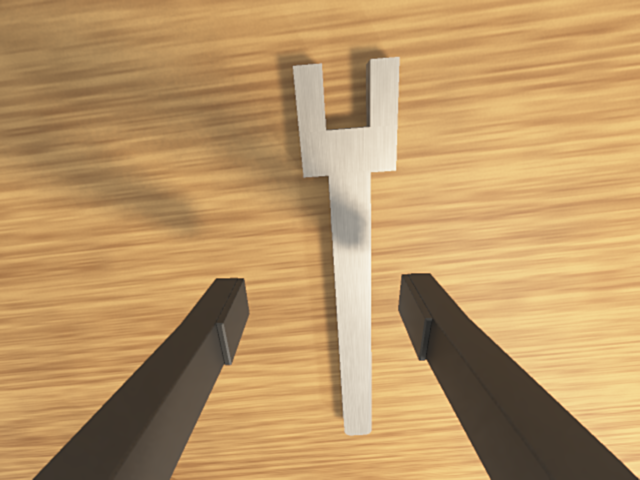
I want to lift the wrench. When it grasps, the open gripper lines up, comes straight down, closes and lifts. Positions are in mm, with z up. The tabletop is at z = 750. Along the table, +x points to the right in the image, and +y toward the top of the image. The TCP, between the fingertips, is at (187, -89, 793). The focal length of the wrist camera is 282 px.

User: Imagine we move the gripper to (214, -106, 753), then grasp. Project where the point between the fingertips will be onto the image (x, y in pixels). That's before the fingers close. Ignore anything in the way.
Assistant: (368, 278)

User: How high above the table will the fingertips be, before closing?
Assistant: 3 mm

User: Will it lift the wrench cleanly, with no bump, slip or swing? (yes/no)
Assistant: yes
